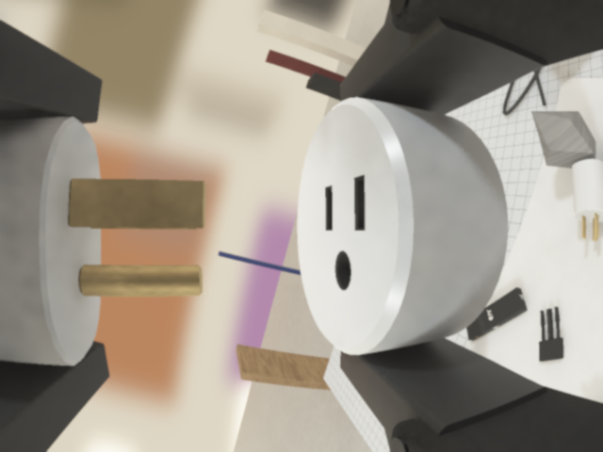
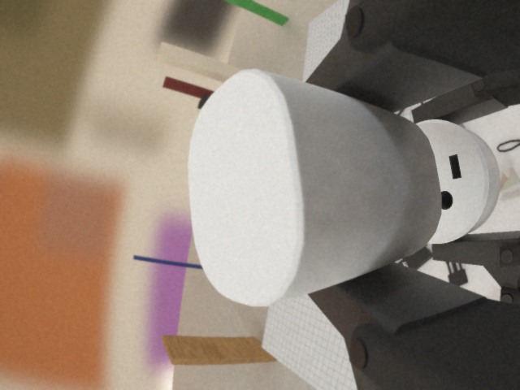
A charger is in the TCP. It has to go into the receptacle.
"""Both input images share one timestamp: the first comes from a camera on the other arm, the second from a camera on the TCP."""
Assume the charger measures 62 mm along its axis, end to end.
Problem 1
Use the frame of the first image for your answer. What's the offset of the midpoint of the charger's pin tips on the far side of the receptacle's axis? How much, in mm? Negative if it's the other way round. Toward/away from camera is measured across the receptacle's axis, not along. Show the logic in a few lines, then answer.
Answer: The first image: leading end at (201, 242), receptacle at (342, 236)
The second image: leading end at (413, 187), receptacle at (442, 184)
Let g be the gap along the axis, d the offset away from the first image's camera, and s the offset downward in the first image
s ≈ 0.7 mm
In the first image it looks 21.3 mm out along the axis: 0.91 g + 0.41 d = 21.3
In the second image it looks 9.1 mm out along the axis: 0.41 g + 0.9 d - 0.15 s = 9.1
Solving: g = 23.7 mm, d = -0.5 mm
Final answer: -0.5
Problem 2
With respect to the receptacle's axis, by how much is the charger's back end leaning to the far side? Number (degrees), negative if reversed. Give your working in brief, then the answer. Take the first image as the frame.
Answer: Leading end at (201, 242)
30 mm back along its center line: (17, 240)
If it were straight, that would be at (24, 241)
The difference has a component of 6.7 px to the near side
At about 2.87 px/mm, that's 6.7 / 2.87 = 2.3 mm
Its back end leans asin(2.3 / 30) = 4° that way, so its leading end points to the far side
Final answer: -4
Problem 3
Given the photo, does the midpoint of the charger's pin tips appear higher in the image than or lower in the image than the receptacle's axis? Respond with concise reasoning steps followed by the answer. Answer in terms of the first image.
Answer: Leading end at (201, 242), receptacle at (342, 236)
Gap along the axis ≈ 23.4 mm
Pushed straight in, it lands at (343, 240)
Its miss has a component of 4.4 px toward the bottom of the picture
Scale that way ≈ 5.9 px/mm
Offset = 4.4 / 5.9 = 0.7 mm
Final answer: lower
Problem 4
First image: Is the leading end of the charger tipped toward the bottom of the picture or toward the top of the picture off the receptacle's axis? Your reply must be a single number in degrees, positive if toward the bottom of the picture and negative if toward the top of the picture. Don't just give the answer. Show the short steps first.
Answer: Leading end at (201, 242)
30 mm back along its center line: (17, 240)
If it were straight, that would be at (24, 241)
The difference has a component of 1.1 px toward the top of the picture
At about 6.43 px/mm, that's 1.1 / 6.43 = 0.2 mm
Its back end leans asin(0.2 / 30) = 0° that way
Final answer: 0
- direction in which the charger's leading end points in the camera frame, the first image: [0.93, 0.01, 0.37]
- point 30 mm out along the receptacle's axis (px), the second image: (401, 185)
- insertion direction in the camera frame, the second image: [0.86, -0.04, 0.50]
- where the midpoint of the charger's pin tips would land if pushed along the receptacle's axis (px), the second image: (443, 186)
